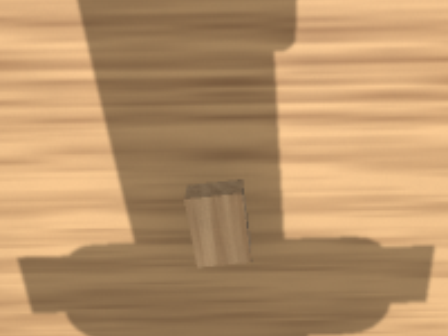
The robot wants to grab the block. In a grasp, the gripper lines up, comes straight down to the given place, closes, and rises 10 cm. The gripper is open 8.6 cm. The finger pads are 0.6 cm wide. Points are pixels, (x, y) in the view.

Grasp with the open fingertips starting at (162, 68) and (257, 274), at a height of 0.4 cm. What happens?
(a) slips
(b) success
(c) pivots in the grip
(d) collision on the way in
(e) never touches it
b
